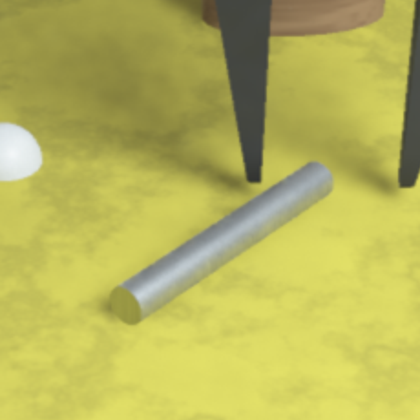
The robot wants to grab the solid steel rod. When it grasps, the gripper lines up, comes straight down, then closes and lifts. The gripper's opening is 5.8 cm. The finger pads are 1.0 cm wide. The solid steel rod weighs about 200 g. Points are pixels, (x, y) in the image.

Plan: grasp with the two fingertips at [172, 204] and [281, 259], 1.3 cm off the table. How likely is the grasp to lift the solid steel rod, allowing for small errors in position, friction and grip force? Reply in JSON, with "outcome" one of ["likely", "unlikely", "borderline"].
{"outcome": "borderline"}
